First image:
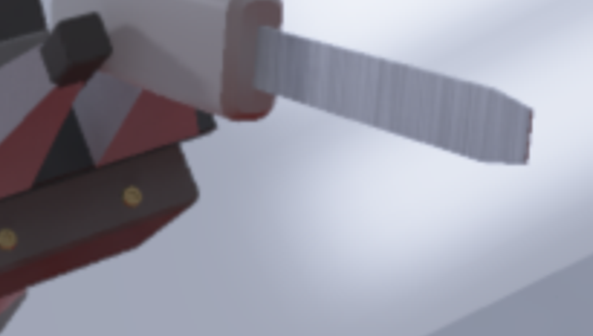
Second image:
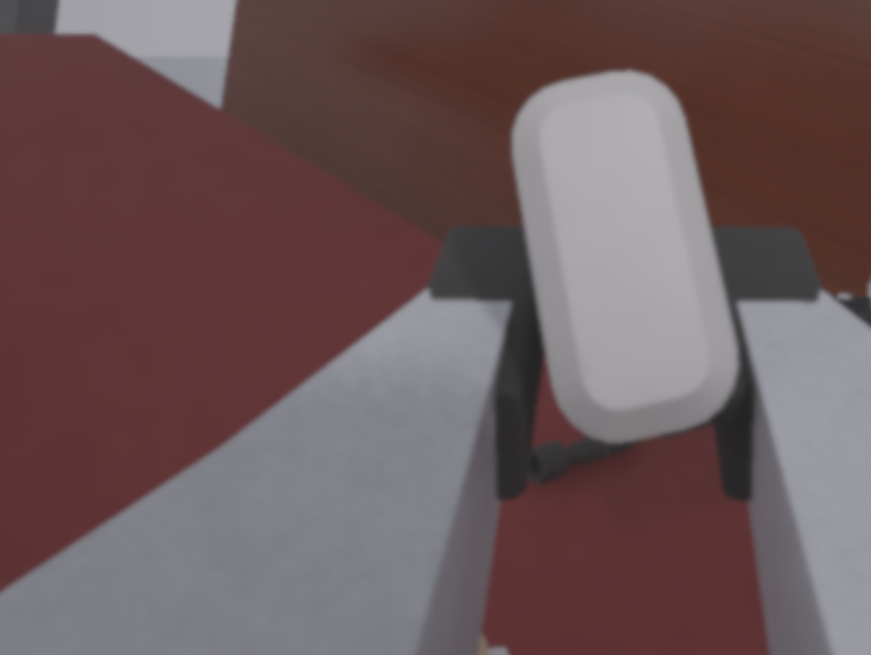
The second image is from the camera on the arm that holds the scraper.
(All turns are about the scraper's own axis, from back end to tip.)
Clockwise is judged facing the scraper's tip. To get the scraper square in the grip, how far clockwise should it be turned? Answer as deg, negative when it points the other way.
-12
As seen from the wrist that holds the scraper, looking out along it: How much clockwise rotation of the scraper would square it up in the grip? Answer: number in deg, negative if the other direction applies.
+12
